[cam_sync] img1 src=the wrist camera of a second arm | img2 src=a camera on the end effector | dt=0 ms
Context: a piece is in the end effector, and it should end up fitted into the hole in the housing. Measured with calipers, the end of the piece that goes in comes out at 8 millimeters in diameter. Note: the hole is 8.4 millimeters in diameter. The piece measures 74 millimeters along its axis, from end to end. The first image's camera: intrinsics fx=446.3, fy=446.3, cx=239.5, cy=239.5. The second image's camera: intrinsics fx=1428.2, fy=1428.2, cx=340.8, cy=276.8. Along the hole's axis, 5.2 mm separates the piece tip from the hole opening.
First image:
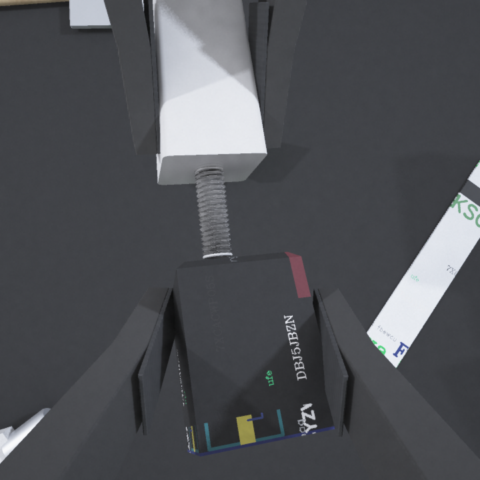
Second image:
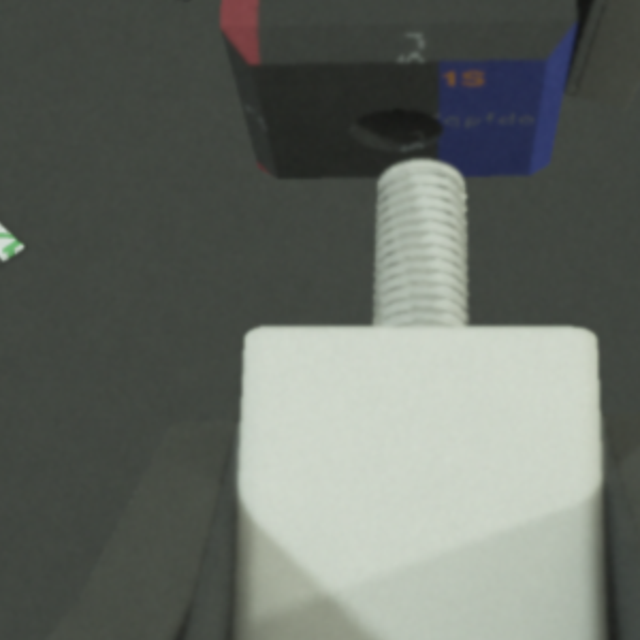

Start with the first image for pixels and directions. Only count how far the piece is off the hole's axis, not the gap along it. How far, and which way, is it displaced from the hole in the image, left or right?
2 mm left
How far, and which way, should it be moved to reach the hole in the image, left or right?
2 mm right
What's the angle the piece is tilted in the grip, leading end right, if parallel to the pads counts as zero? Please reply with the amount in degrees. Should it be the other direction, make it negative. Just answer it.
-1
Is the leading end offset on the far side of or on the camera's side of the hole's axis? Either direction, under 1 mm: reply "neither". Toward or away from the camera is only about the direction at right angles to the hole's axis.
neither
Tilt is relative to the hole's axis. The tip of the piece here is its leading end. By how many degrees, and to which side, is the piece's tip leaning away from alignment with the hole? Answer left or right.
4 degrees, left
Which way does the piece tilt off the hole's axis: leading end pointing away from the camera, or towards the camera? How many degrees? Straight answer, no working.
15 degrees away
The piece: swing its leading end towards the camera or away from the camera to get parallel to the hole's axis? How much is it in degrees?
15 degrees towards
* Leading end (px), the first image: [217, 257]
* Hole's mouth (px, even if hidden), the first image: [229, 274]
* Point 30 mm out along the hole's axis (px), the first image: [212, 173]
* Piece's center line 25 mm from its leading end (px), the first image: [208, 164]
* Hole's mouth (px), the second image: [397, 130]
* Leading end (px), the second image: [421, 186]
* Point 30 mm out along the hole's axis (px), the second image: [397, 458]
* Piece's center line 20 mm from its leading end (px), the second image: [420, 379]
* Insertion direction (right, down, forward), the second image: [0.01, -0.94, 0.34]
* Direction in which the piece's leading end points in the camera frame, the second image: [0.04, -0.82, 0.57]
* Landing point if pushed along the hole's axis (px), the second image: [420, 133]
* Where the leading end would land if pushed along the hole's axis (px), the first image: [220, 276]
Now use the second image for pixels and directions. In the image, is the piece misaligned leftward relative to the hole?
No
